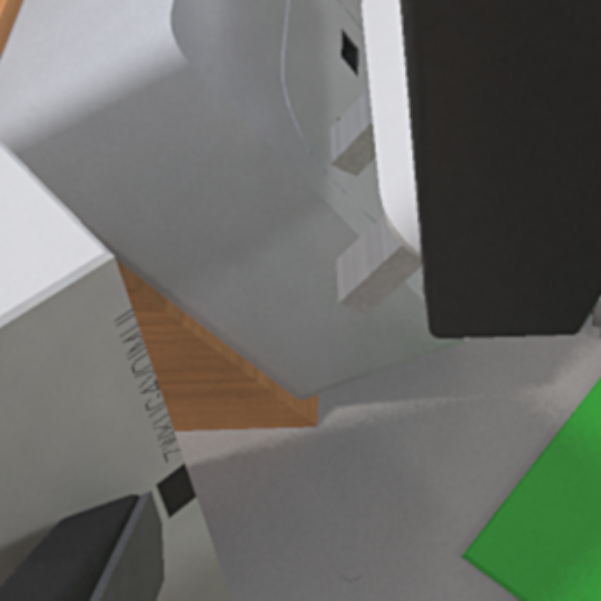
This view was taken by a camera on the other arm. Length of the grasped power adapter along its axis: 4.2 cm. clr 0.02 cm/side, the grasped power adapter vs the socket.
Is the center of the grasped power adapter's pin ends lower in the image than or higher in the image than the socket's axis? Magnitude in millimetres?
15.0 mm lower
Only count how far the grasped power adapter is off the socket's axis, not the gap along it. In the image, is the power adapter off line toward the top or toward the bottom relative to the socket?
Toward the bottom
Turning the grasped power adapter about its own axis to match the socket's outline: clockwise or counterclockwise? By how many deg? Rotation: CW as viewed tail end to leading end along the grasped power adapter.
2° clockwise
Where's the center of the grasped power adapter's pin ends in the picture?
(344, 218)
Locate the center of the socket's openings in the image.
(348, 96)
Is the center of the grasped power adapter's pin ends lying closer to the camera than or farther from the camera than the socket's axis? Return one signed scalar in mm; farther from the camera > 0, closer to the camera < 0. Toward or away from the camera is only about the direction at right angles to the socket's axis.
-38.9
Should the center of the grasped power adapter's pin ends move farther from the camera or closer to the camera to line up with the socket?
farther
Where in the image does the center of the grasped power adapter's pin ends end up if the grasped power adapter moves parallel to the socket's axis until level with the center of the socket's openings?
(286, 243)
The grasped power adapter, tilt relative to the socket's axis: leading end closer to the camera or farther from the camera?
farther
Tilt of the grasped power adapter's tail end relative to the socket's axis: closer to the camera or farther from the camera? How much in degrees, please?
11° closer
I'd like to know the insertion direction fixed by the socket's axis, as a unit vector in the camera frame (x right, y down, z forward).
[-0.87, 0.37, 0.34]
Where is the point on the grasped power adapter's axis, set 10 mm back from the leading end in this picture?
(394, 169)
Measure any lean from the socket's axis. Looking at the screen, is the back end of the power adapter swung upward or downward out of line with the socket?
upward
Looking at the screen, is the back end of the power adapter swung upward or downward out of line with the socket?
upward
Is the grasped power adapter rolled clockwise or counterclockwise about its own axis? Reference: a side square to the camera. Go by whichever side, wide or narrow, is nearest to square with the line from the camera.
counterclockwise
